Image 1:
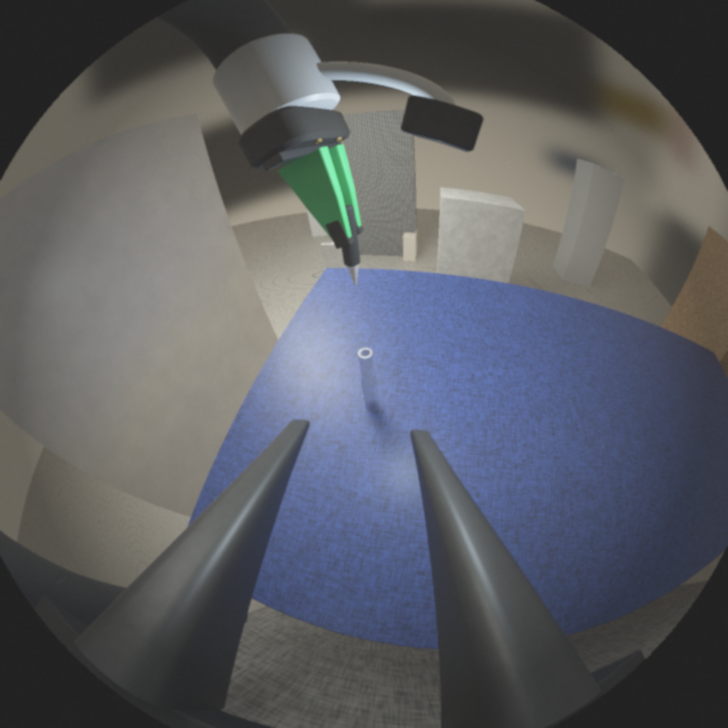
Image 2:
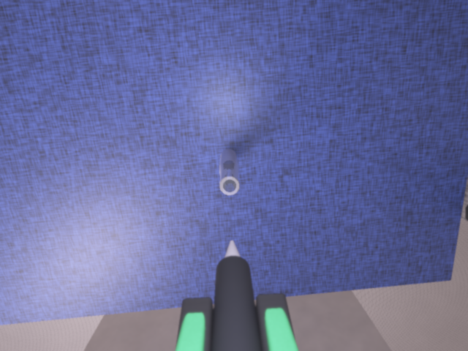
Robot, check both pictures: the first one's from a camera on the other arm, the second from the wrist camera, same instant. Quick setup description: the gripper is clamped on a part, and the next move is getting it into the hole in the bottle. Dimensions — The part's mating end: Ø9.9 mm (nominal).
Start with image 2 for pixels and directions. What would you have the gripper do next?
It's lined up and straight, so slide it straight in.
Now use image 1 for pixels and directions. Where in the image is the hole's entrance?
(365, 352)
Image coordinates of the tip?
(355, 284)
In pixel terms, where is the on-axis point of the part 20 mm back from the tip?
(352, 264)
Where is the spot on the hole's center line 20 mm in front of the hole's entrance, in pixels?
(363, 340)
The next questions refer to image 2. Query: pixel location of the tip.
(231, 242)
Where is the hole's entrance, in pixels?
(229, 185)
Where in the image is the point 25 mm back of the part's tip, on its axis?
(233, 274)
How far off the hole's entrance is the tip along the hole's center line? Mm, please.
88.7 mm
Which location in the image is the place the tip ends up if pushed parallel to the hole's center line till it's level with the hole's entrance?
(229, 185)
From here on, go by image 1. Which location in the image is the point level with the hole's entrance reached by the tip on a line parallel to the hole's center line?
(365, 352)
